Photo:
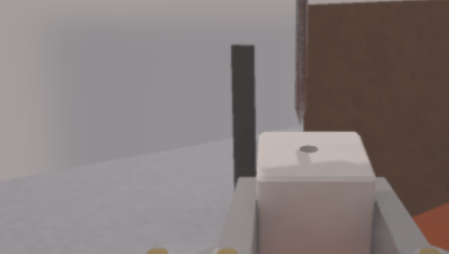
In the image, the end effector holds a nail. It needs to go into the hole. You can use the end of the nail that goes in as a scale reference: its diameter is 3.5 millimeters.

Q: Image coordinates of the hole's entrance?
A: (308, 149)

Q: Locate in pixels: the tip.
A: (300, 124)

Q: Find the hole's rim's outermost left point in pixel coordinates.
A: (299, 148)

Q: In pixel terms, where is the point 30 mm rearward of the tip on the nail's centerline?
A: (301, 26)

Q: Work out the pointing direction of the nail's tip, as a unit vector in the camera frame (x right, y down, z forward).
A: [0.00, 0.95, 0.32]

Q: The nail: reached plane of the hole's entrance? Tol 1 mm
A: No

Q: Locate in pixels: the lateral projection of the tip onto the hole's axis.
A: (309, 126)

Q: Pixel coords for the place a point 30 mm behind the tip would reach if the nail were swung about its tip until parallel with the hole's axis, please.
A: (301, 26)

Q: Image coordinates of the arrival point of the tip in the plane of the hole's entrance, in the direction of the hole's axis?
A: (299, 146)

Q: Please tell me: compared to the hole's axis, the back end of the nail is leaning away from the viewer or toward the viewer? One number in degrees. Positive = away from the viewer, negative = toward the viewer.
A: 0.5

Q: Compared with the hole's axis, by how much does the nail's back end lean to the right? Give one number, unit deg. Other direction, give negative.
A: -0.1

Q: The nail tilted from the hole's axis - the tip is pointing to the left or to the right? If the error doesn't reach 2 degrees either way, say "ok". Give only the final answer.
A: ok

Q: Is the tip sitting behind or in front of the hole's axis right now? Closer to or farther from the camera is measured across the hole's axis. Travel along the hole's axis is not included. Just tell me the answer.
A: Behind
